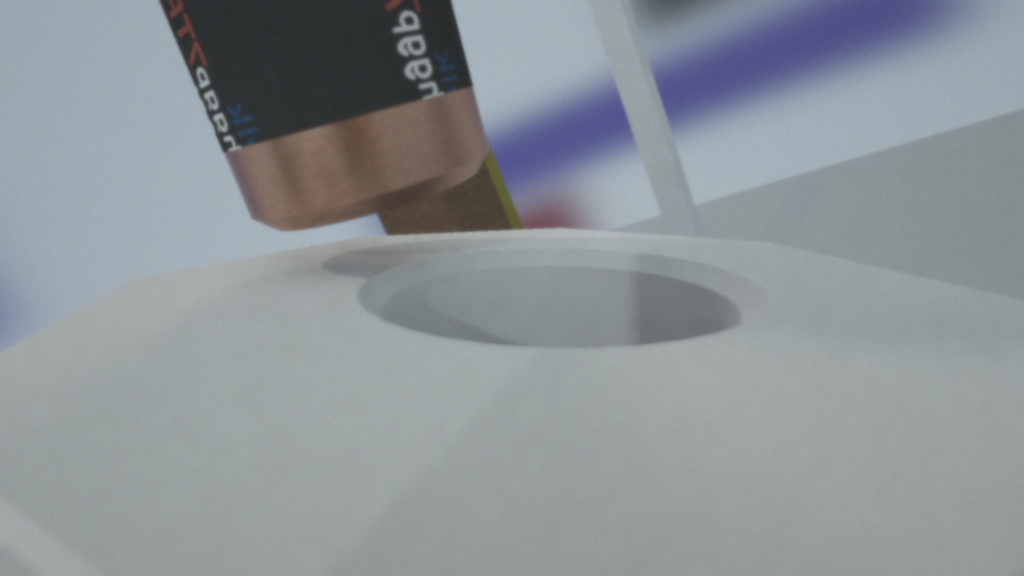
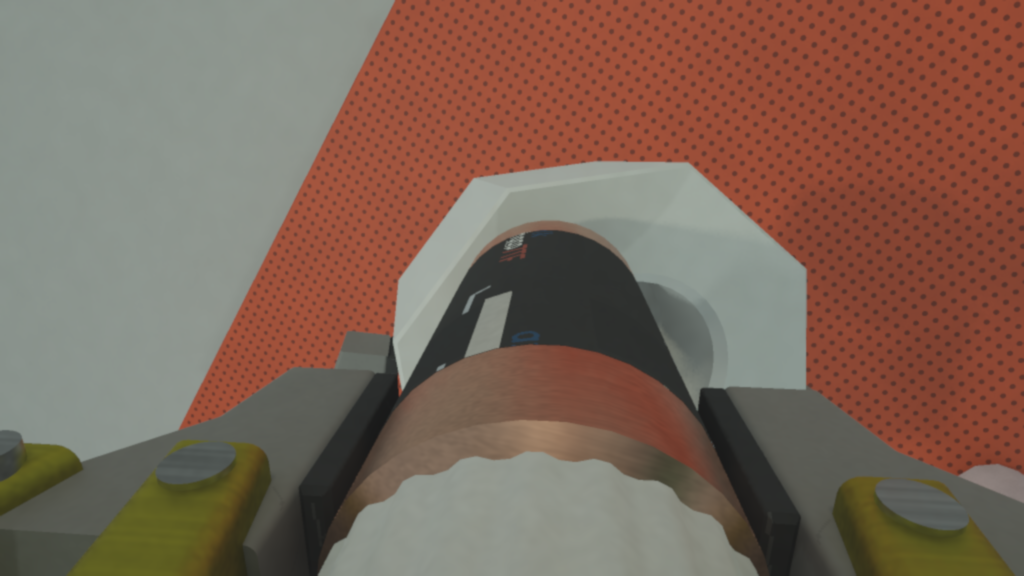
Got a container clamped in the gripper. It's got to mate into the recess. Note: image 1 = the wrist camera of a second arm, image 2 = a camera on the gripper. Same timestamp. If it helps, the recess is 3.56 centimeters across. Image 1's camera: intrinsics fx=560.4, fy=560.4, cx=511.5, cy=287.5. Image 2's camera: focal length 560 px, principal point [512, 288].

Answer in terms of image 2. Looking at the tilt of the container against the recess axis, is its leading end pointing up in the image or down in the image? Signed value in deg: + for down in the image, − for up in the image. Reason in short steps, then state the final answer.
Leading end at [549, 304]
50 mm back along its center line: [542, 503]
If it were straight, that would be at [693, 454]
The difference has a component of 46.2 px down in the image
At about 10.83 px/mm, that's 46.2 / 10.83 = 4.3 mm
Its rear end leans asin(4.3 / 50) = 5° that way, so its leading end points up in the image
Answer: -5
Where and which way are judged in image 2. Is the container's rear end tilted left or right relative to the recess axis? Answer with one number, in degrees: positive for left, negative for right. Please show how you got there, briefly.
Leading end at [549, 304]
50 mm back along its center line: [542, 503]
If it were straight, that would be at [693, 454]
The difference has a component of 142.1 px left
At about 11.54 px/mm, that's 142.1 / 11.54 = 12.3 mm
Its rear end leans asin(12.3 / 50) = 14° that way, so its leading end points right
Answer: 14
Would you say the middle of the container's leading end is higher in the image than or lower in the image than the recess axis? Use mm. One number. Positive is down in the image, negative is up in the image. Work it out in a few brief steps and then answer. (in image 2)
Leading end at [549, 304], recess at [634, 373]
Gap along the axis ≈ 7.7 mm
Pushed straight in, it lands at [538, 293]
Its miss has a component of 85.1 px up in the image
Scale that way ≈ 5.1 px/mm
Offset = 85.1 / 5.1 = 16.7 mm
Answer: -16.7
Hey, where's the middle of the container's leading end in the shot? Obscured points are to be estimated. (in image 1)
[378, 195]
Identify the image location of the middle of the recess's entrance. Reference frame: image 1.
[556, 281]
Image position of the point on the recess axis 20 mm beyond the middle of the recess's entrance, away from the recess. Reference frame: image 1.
[558, 73]
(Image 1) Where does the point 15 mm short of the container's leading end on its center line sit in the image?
[336, 69]
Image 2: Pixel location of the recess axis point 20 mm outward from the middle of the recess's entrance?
[682, 419]
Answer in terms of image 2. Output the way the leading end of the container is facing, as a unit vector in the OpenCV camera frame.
[0.07, -0.31, 0.95]
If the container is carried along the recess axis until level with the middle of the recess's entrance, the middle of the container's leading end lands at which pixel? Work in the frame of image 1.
[382, 257]
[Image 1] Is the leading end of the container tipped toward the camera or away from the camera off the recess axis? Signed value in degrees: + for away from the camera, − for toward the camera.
5
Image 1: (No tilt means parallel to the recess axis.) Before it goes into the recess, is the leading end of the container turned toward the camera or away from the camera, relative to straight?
away
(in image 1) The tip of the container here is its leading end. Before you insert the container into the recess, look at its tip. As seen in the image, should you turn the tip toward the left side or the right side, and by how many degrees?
The left side, 14 degrees
